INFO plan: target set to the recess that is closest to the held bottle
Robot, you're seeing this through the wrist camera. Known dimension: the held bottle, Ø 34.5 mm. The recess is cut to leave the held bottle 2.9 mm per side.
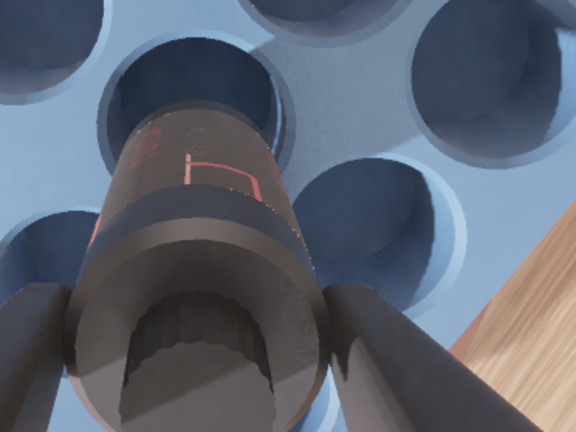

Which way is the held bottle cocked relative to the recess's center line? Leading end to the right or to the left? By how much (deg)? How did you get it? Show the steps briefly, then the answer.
Leading end at (196, 174)
50 mm back along its center line: (197, 272)
If it were straight, that would be at (198, 272)
The difference has a component of 1.0 px to the left
At about 6.44 px/mm, that's 1.0 / 6.44 = 0.2 mm
Its tail end leans asin(0.2 / 50) = 0° that way
So: 0°
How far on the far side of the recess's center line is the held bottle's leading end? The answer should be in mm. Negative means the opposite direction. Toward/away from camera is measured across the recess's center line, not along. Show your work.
Leading end at (196, 174), recess at (196, 128)
Gap along the axis ≈ 3.1 mm
Pushed straight in, it lands at (196, 170)
Its miss has a component of 41.3 px further from the camera
Scale that way ≈ 4.32 px/mm
Offset = 41.3 / 4.32 = 9.6 mm
So: +9.6
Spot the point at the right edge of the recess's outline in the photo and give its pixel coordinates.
(287, 127)
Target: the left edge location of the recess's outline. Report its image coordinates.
(105, 129)
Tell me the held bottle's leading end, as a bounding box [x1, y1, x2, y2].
[128, 107, 265, 238]
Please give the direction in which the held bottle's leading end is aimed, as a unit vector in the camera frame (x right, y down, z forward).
[0.00, -0.22, 0.97]
